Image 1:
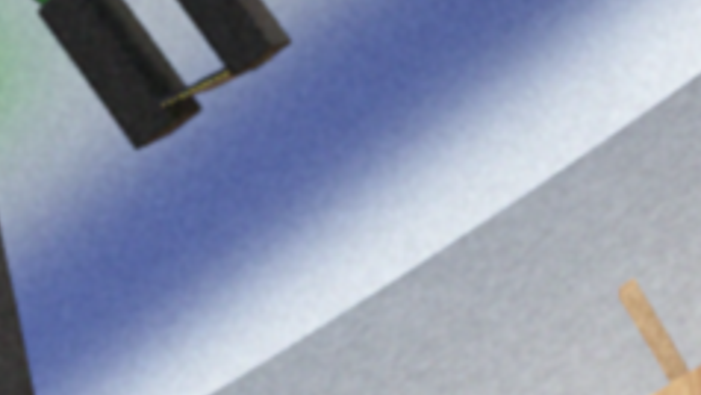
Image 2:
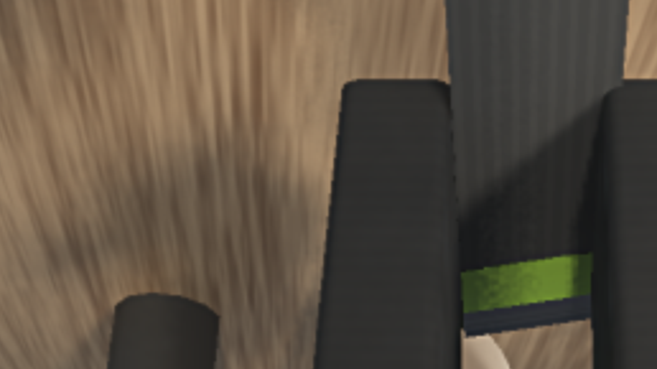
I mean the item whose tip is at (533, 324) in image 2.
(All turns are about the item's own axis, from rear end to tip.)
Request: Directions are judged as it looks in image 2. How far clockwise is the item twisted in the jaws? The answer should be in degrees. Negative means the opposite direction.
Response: -10
